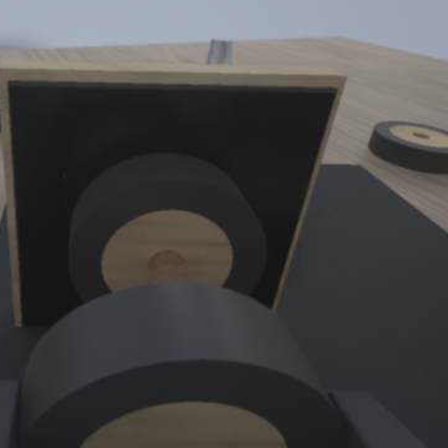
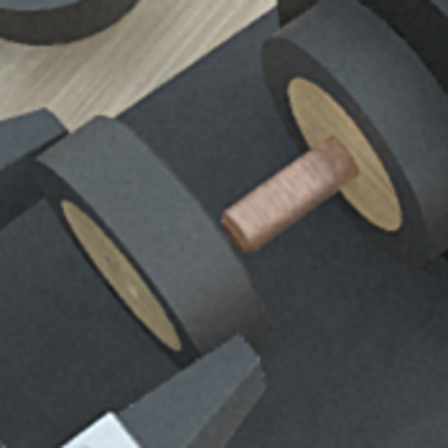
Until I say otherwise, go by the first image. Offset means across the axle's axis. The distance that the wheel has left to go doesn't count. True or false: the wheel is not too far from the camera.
True

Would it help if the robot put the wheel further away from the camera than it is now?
Yes

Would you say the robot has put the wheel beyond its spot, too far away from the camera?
No

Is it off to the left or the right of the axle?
left

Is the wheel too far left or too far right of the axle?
left

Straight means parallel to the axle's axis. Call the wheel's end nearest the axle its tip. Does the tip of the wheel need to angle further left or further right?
Further right
